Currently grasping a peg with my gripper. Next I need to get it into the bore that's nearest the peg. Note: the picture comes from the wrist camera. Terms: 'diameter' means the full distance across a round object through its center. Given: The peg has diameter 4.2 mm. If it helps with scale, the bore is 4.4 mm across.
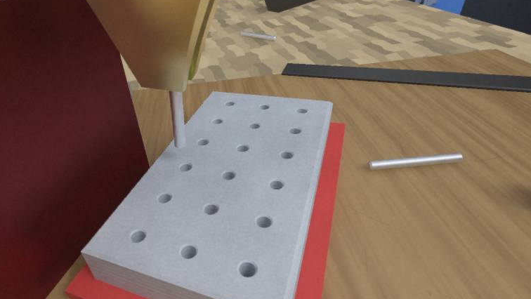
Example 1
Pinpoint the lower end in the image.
(180, 146)
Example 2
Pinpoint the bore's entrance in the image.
(185, 166)
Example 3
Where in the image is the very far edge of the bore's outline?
(184, 163)
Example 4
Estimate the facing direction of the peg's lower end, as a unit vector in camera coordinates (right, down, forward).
[0.04, 0.79, 0.62]
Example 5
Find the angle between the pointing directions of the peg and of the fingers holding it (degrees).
2
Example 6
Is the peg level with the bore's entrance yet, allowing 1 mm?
no
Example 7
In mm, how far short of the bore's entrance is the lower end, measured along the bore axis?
7.2 mm
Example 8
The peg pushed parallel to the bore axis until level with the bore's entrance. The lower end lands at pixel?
(183, 161)
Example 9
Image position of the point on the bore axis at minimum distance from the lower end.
(182, 151)
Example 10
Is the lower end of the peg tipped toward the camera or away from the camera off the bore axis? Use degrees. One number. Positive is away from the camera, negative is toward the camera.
1
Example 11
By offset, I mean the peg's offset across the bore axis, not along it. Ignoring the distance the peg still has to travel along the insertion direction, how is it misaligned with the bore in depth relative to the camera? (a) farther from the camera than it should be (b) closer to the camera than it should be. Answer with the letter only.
a
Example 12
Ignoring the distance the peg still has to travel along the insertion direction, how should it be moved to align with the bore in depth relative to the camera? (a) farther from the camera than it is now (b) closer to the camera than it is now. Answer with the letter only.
b
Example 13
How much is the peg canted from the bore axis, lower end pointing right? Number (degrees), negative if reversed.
-4
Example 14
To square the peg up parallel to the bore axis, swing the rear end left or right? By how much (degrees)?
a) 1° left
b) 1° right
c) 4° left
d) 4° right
c
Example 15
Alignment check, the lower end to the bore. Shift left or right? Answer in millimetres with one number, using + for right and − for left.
0.5
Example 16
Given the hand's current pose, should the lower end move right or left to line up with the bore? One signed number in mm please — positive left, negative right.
-0.5
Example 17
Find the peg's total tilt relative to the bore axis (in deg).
4
